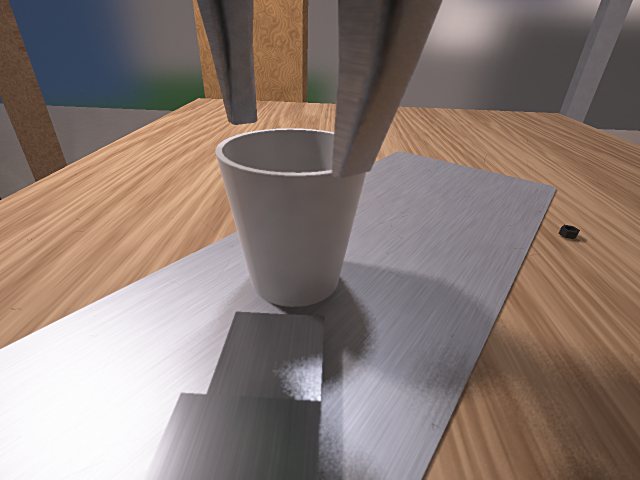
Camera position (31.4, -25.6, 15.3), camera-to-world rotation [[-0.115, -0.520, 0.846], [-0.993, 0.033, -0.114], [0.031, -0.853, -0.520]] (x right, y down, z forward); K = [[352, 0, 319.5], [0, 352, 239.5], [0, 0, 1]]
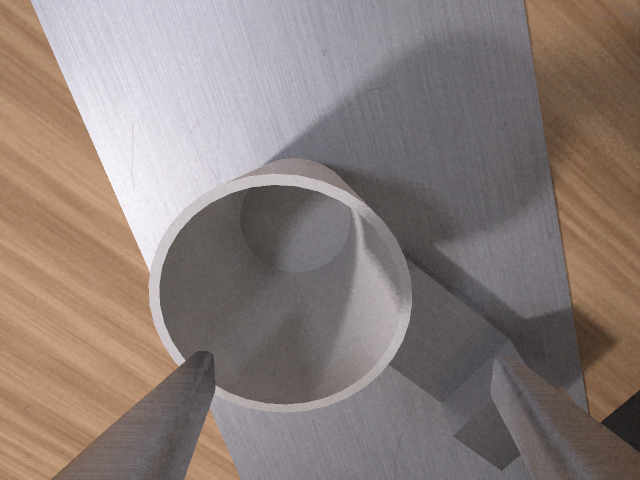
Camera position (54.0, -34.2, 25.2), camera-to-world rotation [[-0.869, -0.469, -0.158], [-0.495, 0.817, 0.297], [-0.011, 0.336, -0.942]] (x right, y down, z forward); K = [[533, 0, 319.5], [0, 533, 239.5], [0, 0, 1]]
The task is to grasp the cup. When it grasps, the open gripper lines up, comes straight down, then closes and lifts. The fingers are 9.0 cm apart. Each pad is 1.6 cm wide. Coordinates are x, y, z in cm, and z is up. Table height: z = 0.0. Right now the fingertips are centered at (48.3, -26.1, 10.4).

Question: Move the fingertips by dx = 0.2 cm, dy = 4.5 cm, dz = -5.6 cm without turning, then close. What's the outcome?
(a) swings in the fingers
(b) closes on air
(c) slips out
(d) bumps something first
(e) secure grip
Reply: b

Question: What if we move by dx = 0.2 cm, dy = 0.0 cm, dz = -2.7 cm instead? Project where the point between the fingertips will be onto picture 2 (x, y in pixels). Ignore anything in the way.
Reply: (346, 329)

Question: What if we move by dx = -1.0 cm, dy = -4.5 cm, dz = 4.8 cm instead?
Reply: (509, 365)

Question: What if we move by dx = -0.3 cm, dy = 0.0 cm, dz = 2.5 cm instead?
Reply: (367, 428)

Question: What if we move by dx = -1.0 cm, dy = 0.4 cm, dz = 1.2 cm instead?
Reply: (374, 418)

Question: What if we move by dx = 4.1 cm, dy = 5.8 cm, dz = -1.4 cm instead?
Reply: (176, 422)

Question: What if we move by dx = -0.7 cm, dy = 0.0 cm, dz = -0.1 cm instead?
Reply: (372, 381)

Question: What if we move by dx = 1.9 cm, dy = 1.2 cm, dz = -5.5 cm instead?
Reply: (293, 301)
